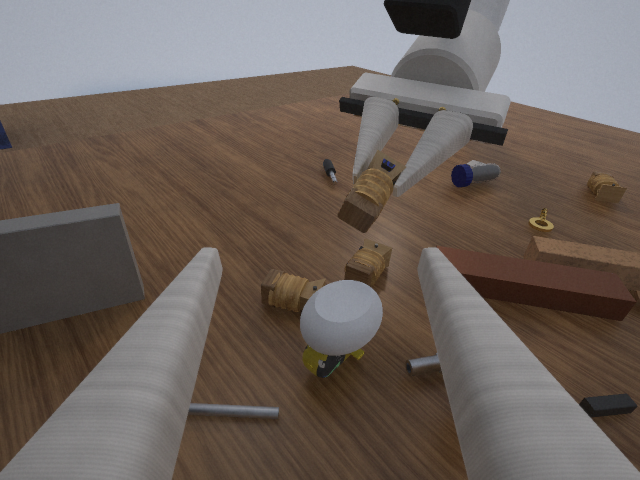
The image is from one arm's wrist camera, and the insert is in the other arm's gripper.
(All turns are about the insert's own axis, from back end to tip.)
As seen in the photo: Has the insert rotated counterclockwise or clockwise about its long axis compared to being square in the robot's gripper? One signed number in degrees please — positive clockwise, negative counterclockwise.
22

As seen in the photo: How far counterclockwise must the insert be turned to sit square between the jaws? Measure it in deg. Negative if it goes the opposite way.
22

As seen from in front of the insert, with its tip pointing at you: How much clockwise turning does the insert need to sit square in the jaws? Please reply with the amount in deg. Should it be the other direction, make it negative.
-22

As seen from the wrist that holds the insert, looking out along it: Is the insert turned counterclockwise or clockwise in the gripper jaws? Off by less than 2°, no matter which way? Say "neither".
Counterclockwise
